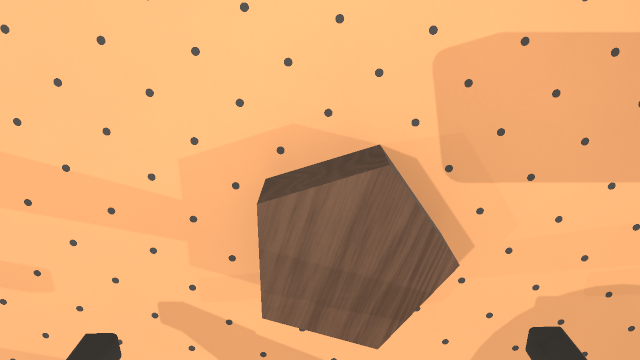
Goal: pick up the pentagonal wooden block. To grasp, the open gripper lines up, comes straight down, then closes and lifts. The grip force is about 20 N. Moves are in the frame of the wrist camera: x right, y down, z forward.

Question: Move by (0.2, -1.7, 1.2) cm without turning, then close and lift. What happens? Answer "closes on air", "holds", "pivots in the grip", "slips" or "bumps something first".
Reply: holds
